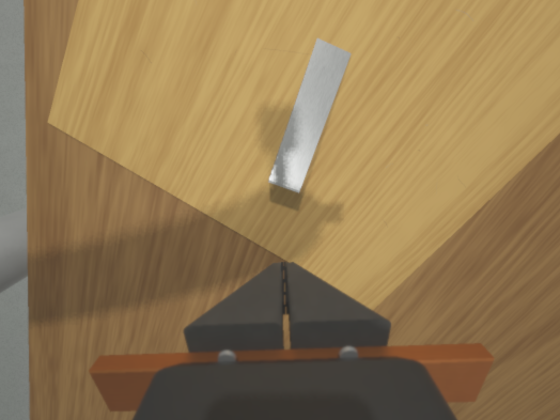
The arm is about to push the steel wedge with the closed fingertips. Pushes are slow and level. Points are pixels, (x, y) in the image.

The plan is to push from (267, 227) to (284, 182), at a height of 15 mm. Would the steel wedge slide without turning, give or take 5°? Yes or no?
Yes
